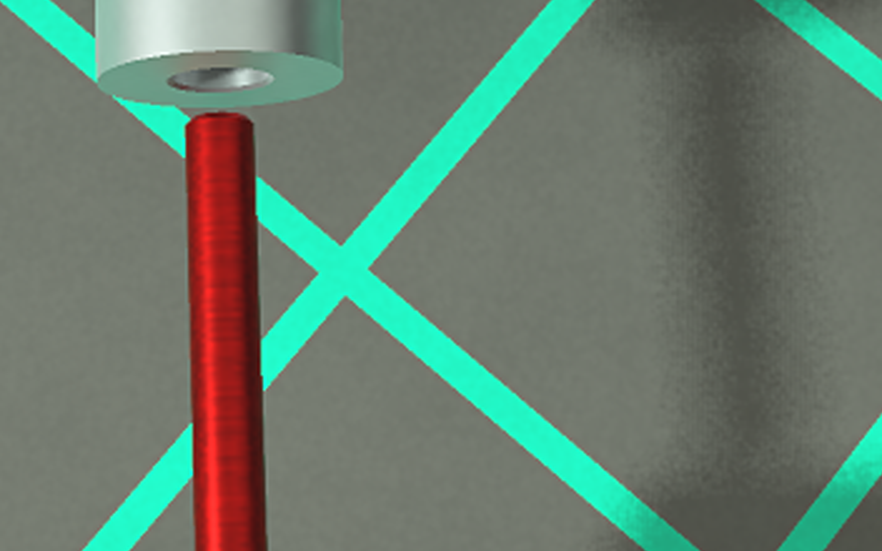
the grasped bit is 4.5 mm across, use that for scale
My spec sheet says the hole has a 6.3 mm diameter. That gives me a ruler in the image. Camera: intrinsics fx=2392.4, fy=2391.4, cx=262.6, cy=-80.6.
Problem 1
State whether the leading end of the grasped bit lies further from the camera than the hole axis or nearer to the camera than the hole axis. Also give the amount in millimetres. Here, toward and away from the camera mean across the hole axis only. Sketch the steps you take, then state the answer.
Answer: Leading end at (219, 118), hole at (220, 80)
Gap along the axis ≈ 1.5 mm
Pushed straight in, it lands at (218, 95)
Its miss has a component of 14.5 px further from the camera
Scale that way ≈ 3.54 px/mm
Offset = 14.5 / 3.54 = 4.1 mm
Answer: further, 4.1 mm
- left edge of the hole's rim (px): (170, 81)
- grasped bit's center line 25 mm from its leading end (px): (230, 513)
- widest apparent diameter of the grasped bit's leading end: 55 px
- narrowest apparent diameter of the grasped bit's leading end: 12 px
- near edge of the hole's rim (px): (219, 68)
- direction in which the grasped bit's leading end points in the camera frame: [-0.03, -0.96, 0.29]
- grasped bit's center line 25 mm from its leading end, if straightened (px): (230, 513)
